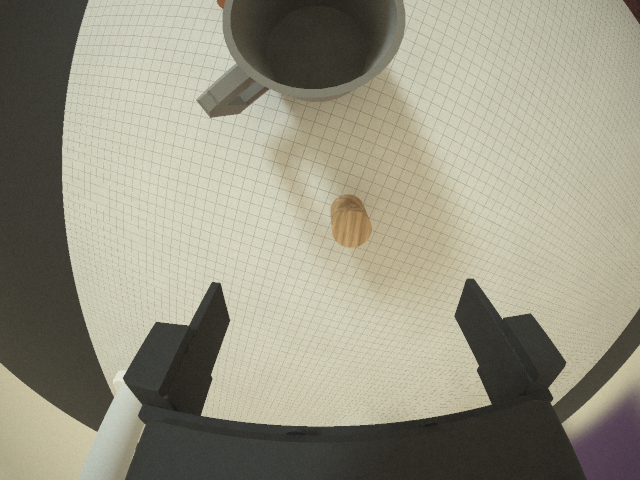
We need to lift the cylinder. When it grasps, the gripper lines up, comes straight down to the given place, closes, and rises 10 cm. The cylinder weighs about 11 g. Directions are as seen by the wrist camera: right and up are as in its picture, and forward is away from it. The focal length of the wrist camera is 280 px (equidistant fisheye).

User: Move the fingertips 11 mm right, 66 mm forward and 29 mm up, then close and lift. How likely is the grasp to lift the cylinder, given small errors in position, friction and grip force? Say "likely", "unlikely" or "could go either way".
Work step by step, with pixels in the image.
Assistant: Open fingertips: [271, 238] and [430, 237]
Their height above the table: 30 mm
Way in: clear.
The fingers overlap it by 5 mm from their tips.
Width at the pads: 25 mm
Once gripped, the pads press on it head-on.
Weight: about 11 g
Center of mass: [349, 219], 5 mm horizontally from the middle of where it's gripped
The pads can hold that.
Answer: likely

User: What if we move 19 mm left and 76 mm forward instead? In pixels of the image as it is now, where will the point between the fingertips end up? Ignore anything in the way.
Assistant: [309, 279]

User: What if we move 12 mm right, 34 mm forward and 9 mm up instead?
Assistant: [361, 274]

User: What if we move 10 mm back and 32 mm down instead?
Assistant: [346, 377]

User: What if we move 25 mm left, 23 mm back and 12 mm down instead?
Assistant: [285, 347]
